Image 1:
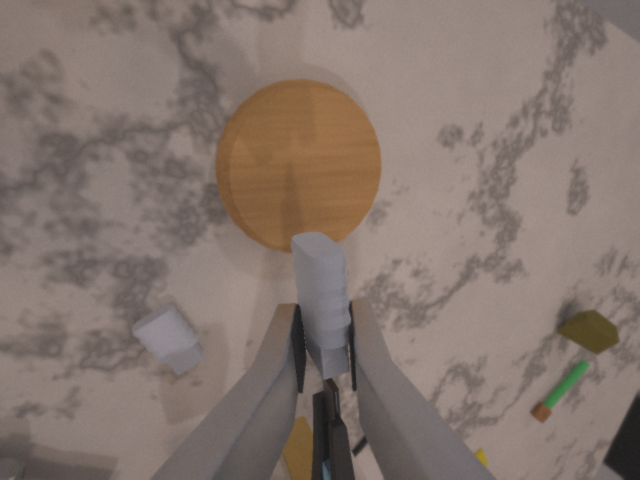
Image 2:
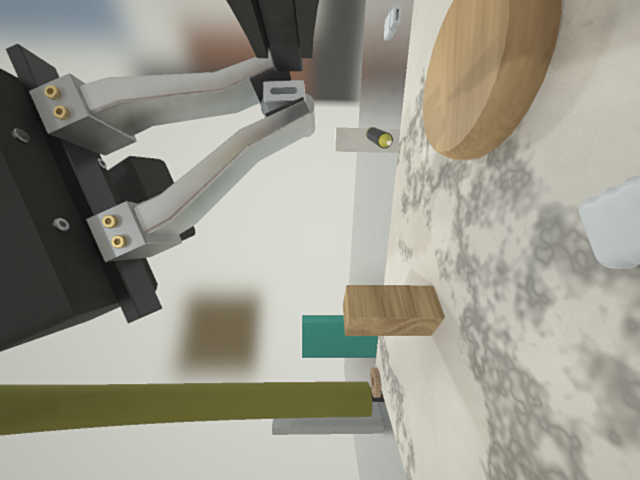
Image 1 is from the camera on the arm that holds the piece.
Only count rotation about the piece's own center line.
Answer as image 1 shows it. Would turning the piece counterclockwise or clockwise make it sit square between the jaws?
Clockwise
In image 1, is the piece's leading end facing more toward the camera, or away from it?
Away
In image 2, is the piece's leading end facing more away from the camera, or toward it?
Toward
